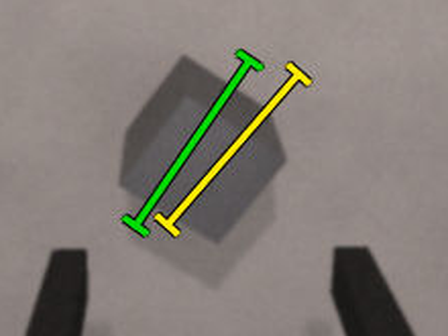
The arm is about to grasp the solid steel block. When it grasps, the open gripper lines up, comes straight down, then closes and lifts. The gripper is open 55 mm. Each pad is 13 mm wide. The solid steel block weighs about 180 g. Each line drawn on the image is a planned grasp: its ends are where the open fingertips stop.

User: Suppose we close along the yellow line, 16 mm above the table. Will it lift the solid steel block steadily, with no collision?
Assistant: Yes.
